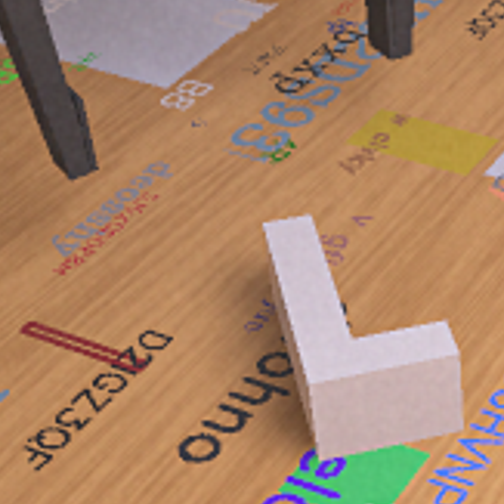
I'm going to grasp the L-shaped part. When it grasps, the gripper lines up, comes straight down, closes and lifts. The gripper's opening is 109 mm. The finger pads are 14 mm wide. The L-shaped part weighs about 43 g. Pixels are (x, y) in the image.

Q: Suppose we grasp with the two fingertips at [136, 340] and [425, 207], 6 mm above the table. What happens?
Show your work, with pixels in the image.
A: Way in: clear.
The fingers overlap it by 23 mm from their tips.
They meet a corner or a slope.
That's too steep for friction to hold.
Answer: It slips out as the fingers close.
